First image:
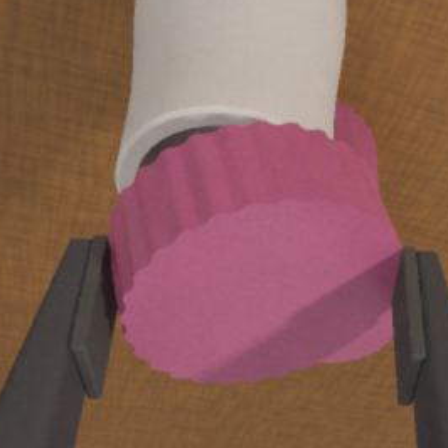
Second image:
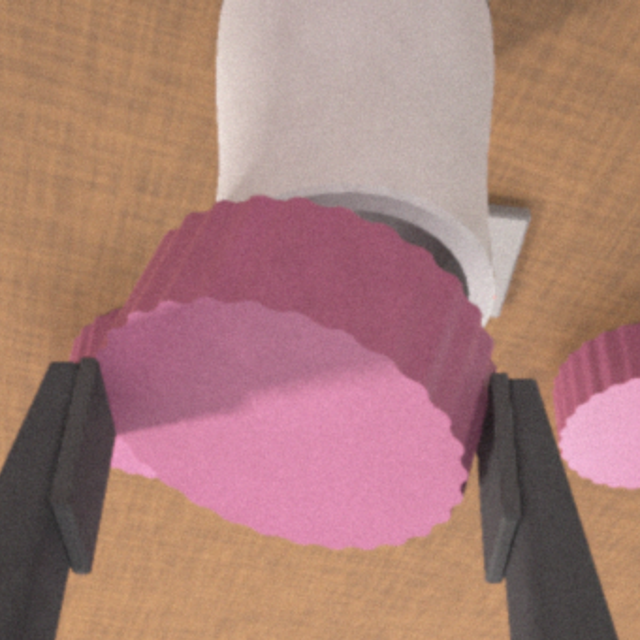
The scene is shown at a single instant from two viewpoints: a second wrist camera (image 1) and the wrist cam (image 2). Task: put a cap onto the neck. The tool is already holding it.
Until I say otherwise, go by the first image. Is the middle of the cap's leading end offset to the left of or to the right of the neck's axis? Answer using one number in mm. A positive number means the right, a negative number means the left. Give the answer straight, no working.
4
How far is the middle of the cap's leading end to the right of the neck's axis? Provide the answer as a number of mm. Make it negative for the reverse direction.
4
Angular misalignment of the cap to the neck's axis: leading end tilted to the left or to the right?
left
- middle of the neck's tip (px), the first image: (226, 194)
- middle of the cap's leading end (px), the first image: (246, 227)
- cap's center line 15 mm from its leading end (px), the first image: (266, 297)
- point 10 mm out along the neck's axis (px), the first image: (222, 238)
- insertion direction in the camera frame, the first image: [-0.02, -0.80, 0.59]
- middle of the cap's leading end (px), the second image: (320, 339)
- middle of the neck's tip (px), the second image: (351, 300)
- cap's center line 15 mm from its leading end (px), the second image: (281, 432)
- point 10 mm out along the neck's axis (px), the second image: (350, 359)
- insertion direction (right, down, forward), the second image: [-0.02, -0.80, 0.59]
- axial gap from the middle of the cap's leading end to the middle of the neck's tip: 7 mm
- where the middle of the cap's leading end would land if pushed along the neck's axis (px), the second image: (322, 298)
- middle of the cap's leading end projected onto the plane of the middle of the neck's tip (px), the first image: (248, 196)
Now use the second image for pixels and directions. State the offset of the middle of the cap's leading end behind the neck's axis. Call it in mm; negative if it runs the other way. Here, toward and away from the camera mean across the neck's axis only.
0
